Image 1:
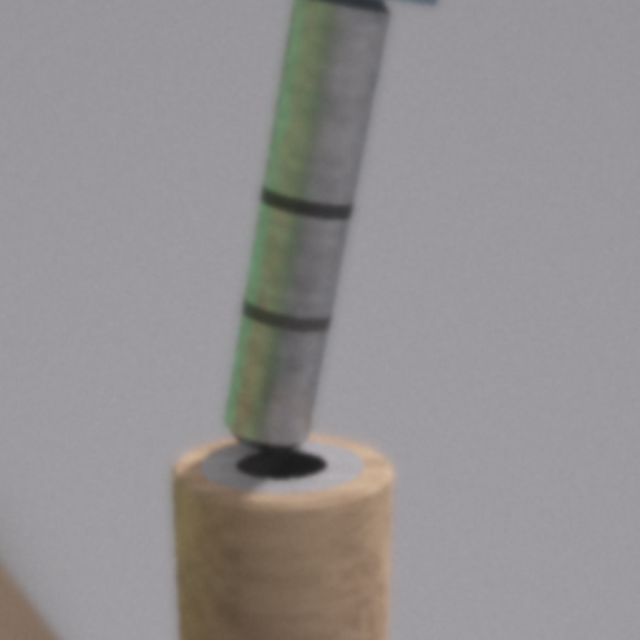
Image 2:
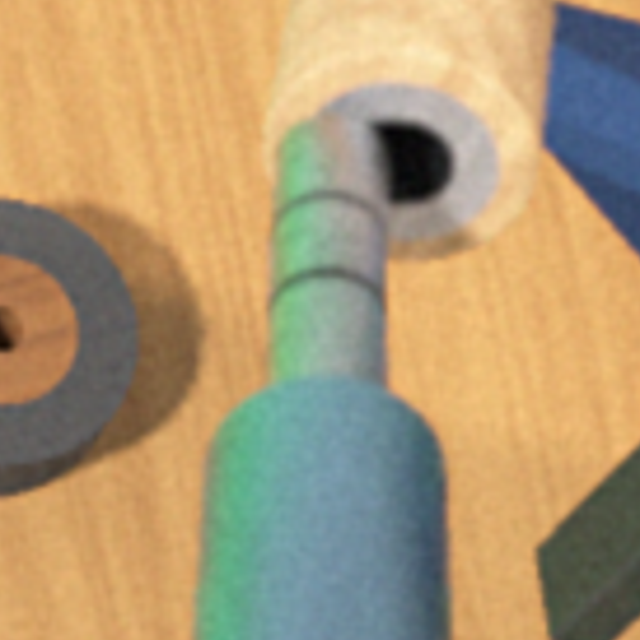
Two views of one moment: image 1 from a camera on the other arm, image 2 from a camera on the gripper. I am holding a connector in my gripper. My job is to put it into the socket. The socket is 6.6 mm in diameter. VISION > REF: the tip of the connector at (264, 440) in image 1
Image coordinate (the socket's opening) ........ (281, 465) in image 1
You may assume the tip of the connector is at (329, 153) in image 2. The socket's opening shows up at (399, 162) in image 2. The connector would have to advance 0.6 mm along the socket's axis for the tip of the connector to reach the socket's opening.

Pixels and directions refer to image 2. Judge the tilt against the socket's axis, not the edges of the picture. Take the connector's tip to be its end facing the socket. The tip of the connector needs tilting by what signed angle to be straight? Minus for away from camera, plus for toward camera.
+10°
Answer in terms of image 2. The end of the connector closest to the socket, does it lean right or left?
It leans left.
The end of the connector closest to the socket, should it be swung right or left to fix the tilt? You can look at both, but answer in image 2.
It should be swung right.
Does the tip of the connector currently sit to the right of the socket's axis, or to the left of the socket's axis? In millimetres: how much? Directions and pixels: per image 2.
4 mm left
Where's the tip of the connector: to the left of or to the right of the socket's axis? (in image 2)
left
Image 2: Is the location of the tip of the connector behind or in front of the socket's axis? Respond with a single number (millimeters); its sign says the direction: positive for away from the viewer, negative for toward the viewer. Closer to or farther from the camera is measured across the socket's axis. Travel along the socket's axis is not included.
0
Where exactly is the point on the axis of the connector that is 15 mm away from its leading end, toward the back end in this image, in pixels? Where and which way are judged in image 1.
(301, 230)
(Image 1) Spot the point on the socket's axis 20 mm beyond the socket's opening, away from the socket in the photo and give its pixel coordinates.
(278, 164)
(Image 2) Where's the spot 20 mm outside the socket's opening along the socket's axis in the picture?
(362, 409)
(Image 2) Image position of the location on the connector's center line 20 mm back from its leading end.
(326, 356)
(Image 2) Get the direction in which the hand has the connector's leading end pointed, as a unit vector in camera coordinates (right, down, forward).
[0.02, -0.67, 0.74]
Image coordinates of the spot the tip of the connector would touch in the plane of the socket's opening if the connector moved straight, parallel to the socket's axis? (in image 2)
(330, 147)
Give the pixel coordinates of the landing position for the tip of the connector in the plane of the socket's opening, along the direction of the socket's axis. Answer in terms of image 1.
(264, 448)
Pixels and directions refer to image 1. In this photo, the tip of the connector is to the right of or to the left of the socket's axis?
left
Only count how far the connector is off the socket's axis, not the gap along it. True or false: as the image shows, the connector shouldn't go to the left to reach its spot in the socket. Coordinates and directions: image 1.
True
